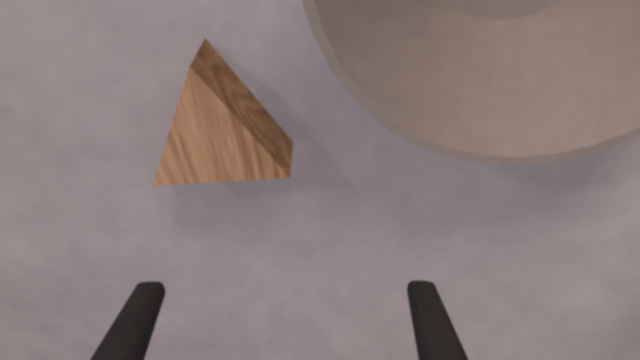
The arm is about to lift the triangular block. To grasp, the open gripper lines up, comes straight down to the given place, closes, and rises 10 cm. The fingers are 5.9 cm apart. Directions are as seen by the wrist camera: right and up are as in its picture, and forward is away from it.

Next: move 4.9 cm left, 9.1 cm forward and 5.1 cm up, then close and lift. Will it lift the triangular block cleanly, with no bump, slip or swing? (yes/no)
no
